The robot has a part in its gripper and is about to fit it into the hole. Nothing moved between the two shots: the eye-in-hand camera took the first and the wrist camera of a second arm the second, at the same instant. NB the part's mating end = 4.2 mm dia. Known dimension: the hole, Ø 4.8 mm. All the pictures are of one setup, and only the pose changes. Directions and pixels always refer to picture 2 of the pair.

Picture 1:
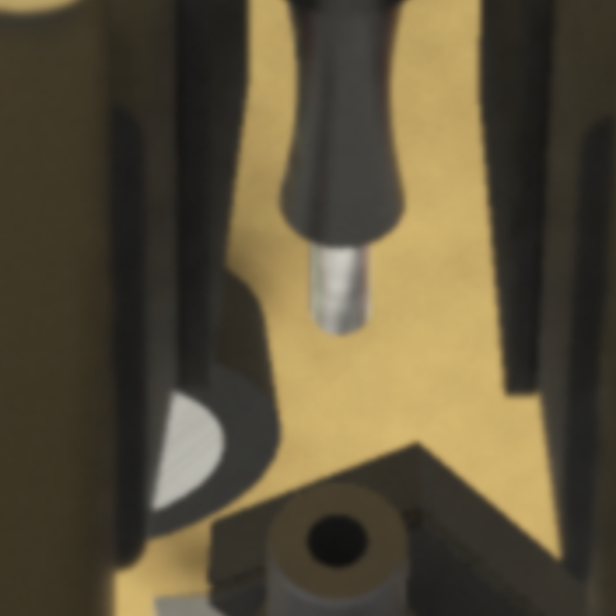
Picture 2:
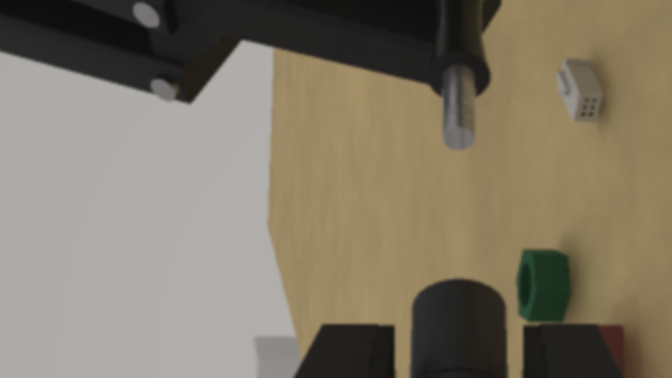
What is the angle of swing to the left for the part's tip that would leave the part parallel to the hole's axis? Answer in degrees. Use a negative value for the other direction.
0

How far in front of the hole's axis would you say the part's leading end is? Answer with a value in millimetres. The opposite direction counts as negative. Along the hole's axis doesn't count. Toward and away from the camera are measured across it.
0

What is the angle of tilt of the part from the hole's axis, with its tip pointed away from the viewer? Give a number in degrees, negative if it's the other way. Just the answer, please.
0

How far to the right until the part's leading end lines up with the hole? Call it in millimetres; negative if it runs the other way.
0
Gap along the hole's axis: 28 mm

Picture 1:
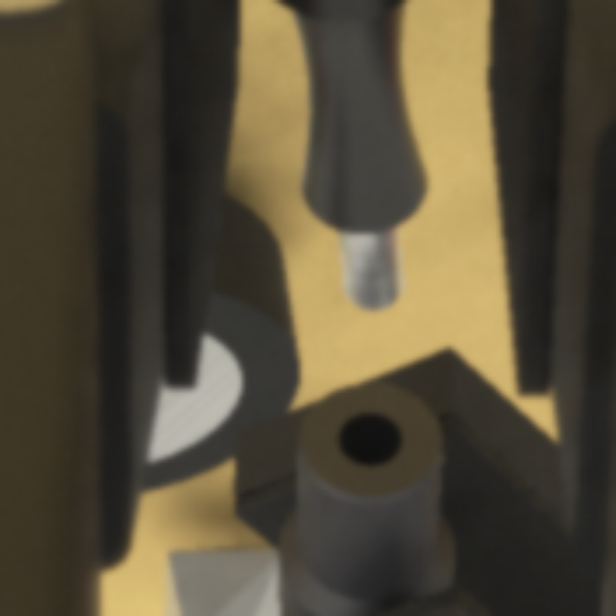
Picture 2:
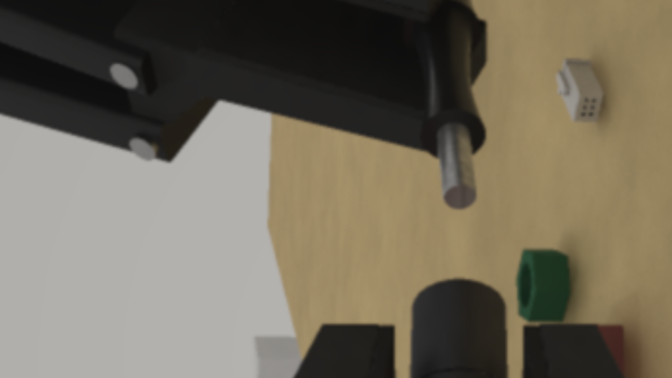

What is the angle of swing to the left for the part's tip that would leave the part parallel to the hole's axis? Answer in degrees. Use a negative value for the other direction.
4

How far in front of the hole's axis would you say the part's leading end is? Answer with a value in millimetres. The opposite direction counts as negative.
0

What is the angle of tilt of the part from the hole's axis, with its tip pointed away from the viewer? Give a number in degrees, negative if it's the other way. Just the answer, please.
-4

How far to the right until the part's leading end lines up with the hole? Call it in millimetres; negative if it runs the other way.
0
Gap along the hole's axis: 18 mm

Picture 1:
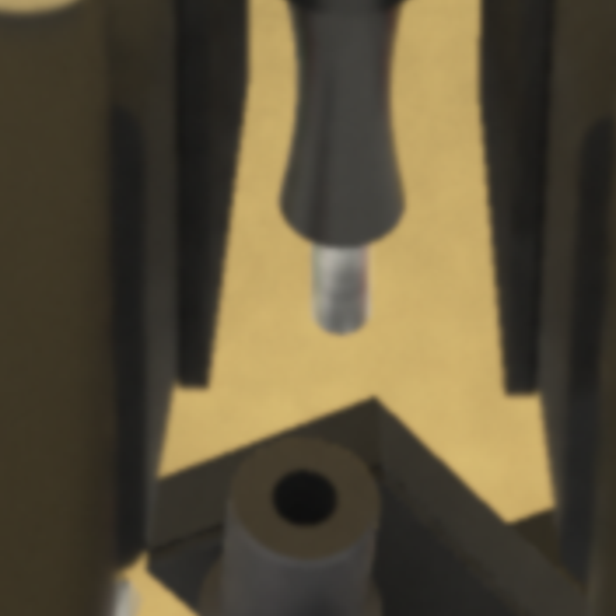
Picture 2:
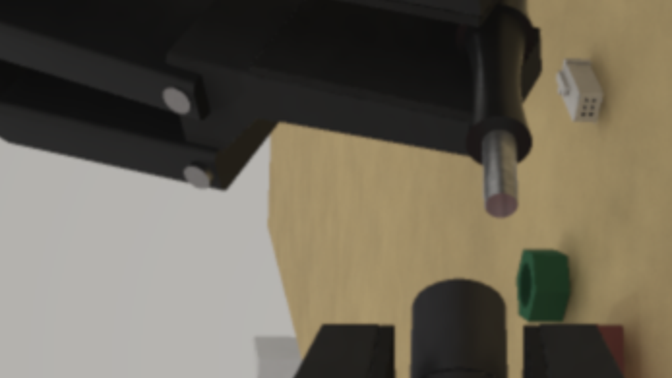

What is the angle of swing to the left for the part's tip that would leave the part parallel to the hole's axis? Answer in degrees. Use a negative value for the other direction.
0

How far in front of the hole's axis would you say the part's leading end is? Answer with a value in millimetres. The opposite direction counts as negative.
1

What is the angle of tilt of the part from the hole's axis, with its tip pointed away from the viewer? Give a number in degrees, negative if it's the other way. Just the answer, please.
-4

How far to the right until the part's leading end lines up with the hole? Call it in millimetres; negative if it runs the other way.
-5
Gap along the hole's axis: 15 mm

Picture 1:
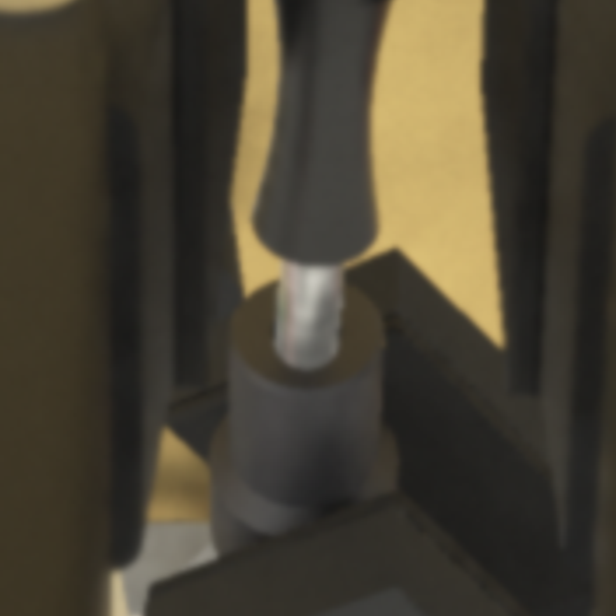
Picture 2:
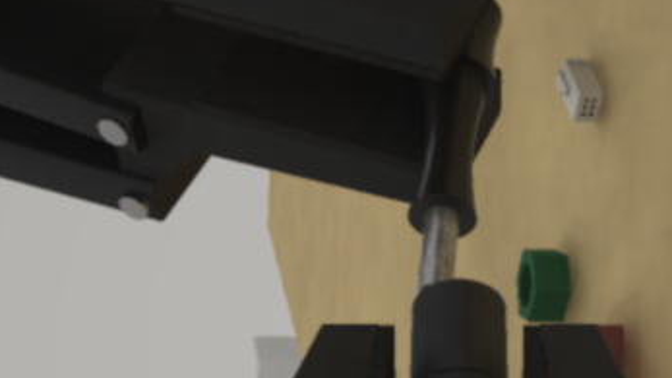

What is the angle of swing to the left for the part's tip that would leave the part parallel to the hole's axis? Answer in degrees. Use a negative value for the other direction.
-4

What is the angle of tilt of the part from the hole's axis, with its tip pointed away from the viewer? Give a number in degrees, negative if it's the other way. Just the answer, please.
2

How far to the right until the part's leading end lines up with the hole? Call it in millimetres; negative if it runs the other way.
3
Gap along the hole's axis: 2 mm

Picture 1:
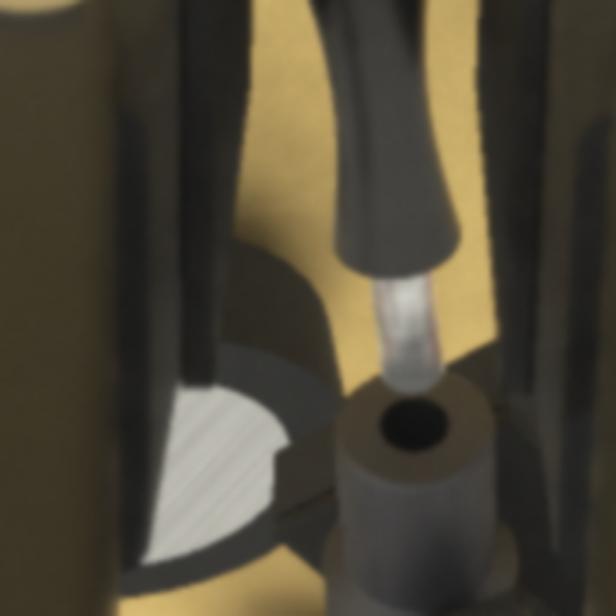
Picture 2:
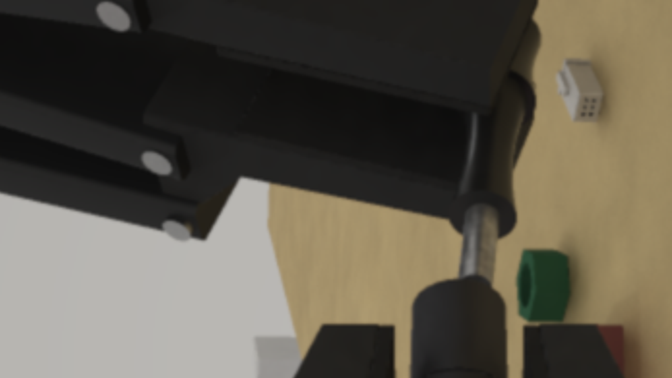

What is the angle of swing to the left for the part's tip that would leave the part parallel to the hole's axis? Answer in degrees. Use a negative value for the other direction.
-5

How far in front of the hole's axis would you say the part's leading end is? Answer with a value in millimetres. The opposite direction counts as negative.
0

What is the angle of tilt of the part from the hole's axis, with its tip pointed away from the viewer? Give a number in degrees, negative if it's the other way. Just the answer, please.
-3

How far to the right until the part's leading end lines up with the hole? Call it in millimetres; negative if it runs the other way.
-2
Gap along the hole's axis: 3 mm
